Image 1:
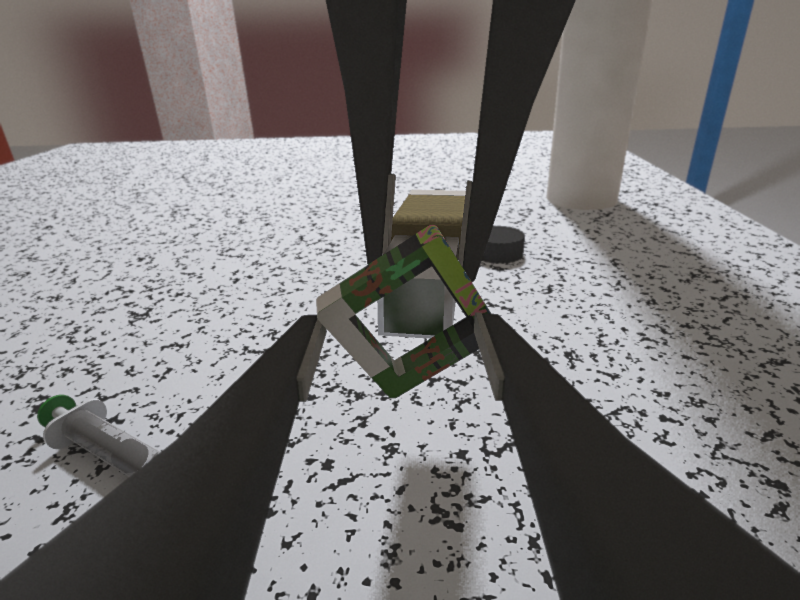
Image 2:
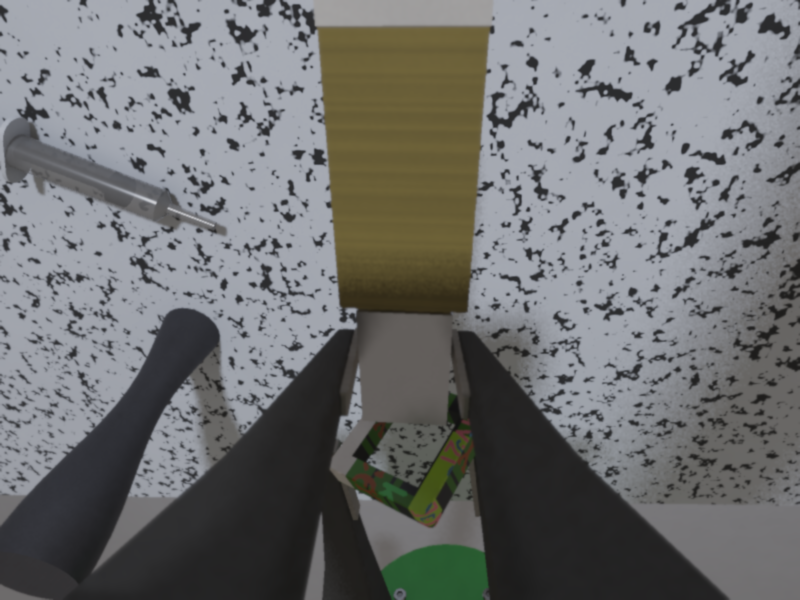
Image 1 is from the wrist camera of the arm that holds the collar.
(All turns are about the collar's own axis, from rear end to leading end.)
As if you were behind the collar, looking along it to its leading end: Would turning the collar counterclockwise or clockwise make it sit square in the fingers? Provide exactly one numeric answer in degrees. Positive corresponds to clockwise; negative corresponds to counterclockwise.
31

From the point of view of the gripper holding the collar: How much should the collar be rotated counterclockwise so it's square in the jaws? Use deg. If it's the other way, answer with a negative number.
-31

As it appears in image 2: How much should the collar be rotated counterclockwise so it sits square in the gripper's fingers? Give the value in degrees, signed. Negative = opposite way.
31
